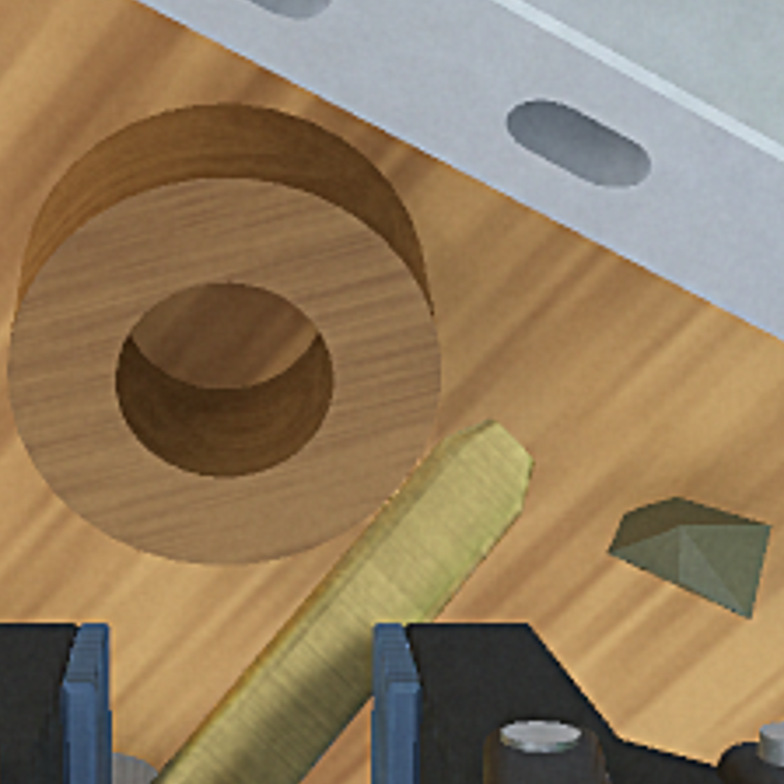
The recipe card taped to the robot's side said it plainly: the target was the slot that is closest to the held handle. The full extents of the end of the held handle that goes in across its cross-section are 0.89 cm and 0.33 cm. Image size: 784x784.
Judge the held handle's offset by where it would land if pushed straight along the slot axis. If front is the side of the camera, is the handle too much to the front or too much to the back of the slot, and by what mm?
Too much to the front, 3.7 mm.

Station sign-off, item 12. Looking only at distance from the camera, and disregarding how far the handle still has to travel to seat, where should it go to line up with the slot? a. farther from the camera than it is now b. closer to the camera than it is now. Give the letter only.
a

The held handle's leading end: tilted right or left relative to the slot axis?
right

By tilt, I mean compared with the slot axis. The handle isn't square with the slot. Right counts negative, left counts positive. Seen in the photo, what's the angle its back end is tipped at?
22.2°

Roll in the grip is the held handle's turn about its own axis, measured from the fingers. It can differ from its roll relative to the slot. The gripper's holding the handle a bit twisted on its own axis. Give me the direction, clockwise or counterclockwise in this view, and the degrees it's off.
Clockwise, 25.3°

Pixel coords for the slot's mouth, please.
(578, 145)

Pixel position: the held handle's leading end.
(510, 442)

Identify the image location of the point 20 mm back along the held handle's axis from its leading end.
(357, 625)

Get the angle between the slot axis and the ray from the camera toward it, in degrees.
55.1

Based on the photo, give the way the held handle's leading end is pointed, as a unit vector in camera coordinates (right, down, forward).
[0.62, -0.74, 0.27]

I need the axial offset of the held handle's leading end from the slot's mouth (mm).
31.1

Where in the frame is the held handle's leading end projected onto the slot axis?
(490, 459)

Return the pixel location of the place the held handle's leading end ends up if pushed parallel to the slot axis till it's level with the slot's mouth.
(599, 123)
